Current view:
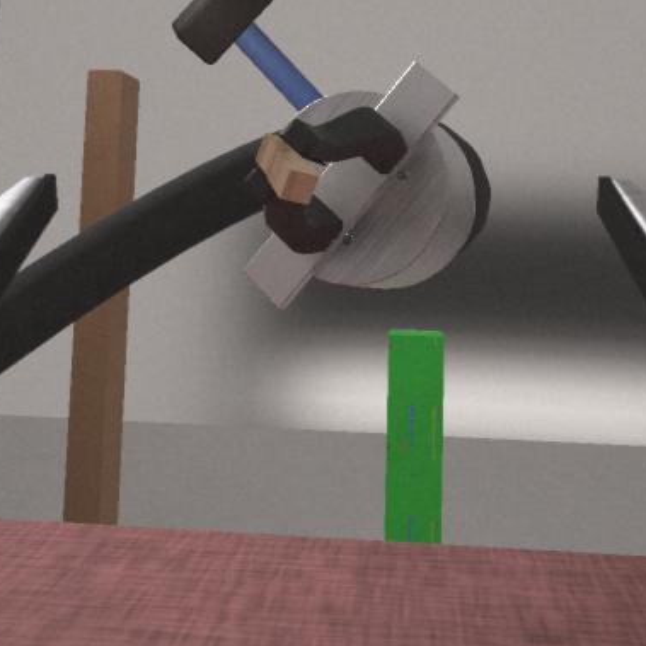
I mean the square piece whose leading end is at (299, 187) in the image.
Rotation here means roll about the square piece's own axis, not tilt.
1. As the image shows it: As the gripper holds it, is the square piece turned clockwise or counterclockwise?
Counterclockwise
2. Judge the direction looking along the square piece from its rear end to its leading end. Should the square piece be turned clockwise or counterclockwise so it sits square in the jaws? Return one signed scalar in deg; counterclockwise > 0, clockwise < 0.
20
